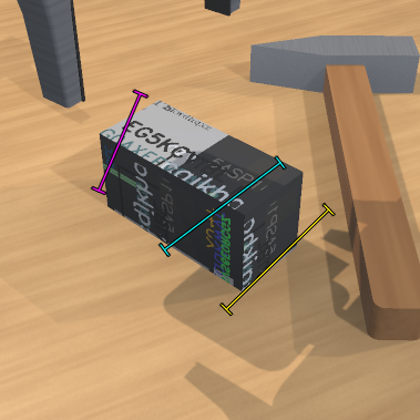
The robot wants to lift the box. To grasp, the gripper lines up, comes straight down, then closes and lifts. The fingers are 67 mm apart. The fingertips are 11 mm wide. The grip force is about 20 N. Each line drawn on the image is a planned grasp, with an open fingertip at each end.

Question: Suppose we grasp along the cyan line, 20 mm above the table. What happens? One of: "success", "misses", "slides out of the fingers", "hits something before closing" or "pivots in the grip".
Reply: success
